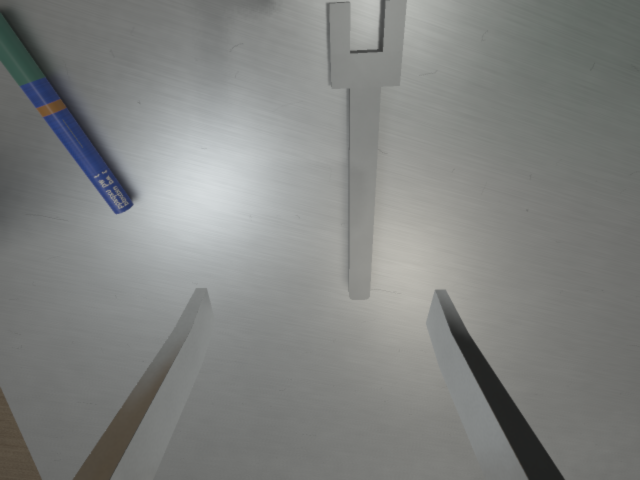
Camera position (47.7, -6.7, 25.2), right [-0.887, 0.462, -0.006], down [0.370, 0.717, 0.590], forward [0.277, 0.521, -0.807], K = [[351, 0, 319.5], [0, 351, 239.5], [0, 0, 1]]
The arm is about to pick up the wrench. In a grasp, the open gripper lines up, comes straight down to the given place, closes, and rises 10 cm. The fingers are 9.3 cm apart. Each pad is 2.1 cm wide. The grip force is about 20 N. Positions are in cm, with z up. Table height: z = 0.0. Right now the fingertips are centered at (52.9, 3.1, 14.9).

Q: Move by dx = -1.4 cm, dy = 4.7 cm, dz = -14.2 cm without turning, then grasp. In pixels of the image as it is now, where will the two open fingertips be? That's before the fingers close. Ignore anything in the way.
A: (305, 206) and (420, 207)

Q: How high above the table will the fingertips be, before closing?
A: 0.7 cm

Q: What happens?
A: It's held firmly, and lifts cleanly.
